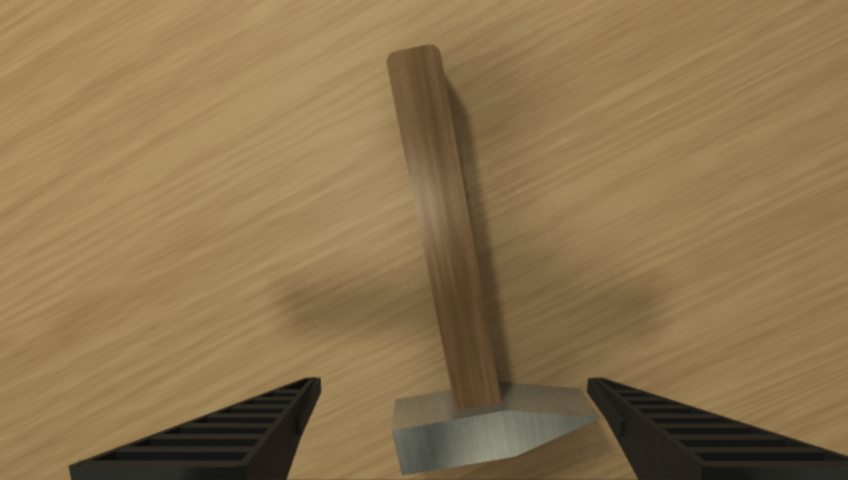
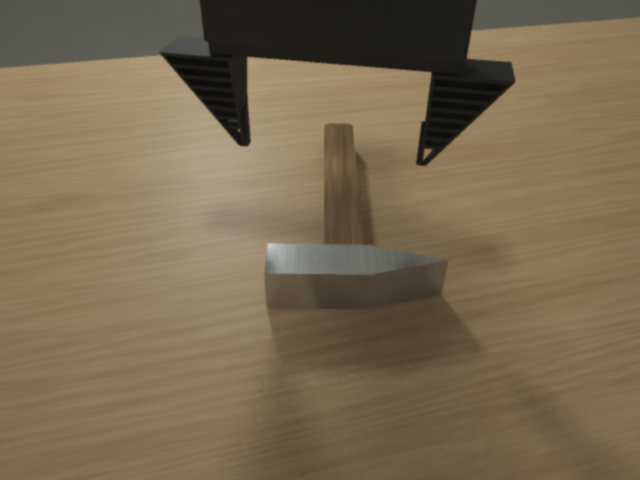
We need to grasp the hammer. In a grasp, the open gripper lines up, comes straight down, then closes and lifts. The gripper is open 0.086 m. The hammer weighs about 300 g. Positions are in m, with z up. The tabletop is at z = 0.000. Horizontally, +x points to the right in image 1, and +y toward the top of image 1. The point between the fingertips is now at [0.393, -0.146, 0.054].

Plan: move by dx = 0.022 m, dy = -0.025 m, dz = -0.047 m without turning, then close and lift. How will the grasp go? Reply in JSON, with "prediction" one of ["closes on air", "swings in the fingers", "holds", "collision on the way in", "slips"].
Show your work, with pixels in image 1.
Open fingertips: [398, 377] and [588, 377]
Their height above the table: 0.007 m
Way in: clear.
The fingers overlap it by 0.010 m from their tips.
Width at the pads: 0.020 m
Once gripped, the pads press on it about 5° from head-on.
Weight: about 300 g
Center of mass: [471, 405], 0.011 m horizontally from the middle of where it's gripped
The pads can hold that.
Answer: {"prediction": "holds"}
